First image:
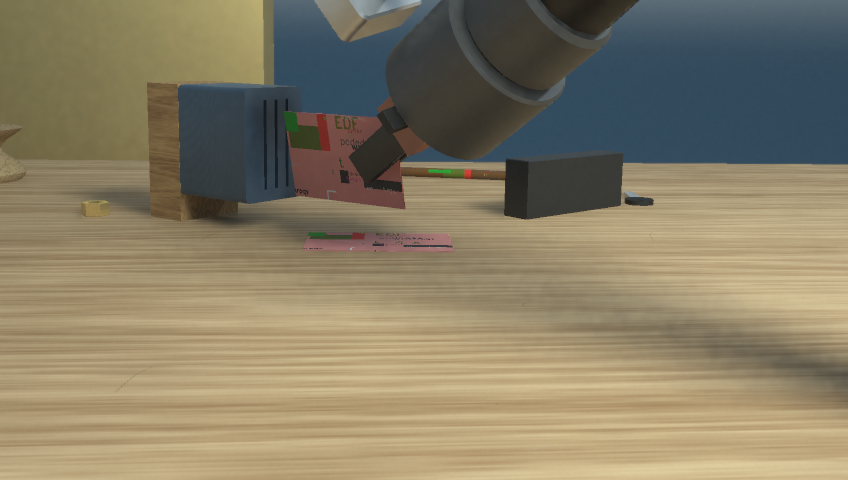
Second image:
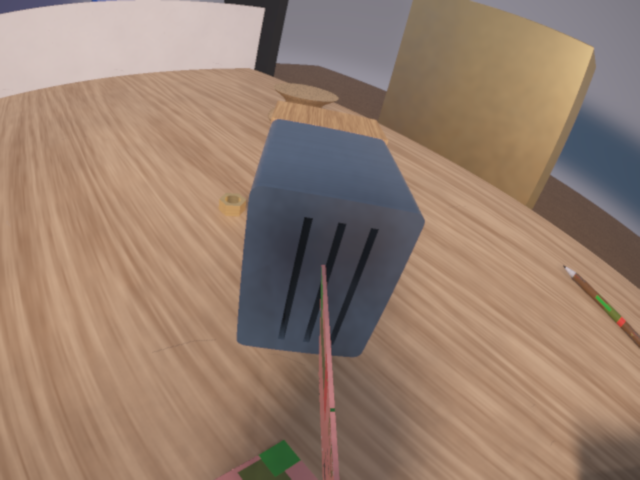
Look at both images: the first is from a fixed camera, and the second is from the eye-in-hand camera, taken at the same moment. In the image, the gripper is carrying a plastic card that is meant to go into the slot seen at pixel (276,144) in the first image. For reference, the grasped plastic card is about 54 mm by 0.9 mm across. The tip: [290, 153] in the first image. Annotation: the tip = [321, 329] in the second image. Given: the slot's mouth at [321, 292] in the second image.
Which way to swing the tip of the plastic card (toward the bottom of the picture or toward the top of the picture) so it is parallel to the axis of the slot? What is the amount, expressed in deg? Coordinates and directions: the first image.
0°
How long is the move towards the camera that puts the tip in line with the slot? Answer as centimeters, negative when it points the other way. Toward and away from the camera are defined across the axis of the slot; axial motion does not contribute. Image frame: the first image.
0.16
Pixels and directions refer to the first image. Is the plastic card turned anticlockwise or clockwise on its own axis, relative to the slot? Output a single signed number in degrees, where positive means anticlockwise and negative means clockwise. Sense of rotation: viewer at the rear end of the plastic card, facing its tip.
11
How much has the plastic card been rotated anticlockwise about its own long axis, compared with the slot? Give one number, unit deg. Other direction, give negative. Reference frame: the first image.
11
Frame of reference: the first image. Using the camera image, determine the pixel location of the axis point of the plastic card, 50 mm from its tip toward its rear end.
[352, 159]
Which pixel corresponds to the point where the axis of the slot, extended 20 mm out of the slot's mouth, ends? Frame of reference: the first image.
[299, 146]
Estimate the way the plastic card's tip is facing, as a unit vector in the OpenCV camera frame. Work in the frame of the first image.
[-0.81, -0.12, 0.58]
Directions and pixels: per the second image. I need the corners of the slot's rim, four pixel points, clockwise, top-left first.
[338, 222], [346, 223], [309, 342], [302, 341]
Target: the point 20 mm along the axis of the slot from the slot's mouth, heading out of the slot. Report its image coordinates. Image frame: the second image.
[323, 341]
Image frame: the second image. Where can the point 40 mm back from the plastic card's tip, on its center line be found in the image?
[327, 450]
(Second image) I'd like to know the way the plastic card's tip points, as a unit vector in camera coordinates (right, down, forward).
[-0.03, -0.59, 0.80]
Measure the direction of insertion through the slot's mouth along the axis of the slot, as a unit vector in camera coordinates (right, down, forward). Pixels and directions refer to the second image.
[-0.03, -0.60, 0.80]
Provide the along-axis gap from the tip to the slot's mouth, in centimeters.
1.11 cm
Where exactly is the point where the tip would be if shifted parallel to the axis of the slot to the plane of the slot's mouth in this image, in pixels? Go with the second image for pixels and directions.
[320, 303]
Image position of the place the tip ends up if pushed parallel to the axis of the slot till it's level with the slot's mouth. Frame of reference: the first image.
[277, 152]
